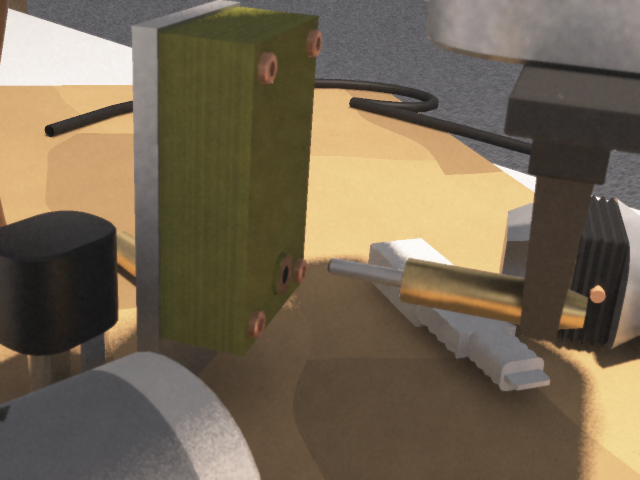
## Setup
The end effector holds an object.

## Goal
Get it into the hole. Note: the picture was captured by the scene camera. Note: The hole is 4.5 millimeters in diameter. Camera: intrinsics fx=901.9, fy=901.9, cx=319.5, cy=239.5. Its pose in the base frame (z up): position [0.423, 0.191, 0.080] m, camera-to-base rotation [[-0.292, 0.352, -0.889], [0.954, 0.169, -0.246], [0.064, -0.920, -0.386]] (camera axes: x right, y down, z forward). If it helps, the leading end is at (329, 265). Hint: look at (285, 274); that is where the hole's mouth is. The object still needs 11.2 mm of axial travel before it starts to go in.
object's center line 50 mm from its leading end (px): (549, 306)
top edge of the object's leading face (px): (330, 259)
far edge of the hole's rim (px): (287, 275)
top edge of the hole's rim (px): (287, 265)
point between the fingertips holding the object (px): (541, 313)
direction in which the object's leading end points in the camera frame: [-0.95, -0.17, 0.25]
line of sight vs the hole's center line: 74°
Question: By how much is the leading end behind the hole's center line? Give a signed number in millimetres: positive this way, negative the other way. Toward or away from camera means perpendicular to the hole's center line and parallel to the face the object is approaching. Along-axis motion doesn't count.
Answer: -4
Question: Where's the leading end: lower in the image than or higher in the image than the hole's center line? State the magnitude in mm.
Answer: higher, 4 mm
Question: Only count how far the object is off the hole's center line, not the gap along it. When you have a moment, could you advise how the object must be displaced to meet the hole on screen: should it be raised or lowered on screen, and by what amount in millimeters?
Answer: Lowered, 4 mm
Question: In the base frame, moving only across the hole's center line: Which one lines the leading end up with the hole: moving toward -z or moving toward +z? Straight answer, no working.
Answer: -z
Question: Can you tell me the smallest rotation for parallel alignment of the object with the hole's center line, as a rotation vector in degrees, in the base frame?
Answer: [0, 0, 0]
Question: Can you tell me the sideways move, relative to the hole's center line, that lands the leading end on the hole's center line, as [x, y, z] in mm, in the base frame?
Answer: [-1.8, 0.0, -5.3]
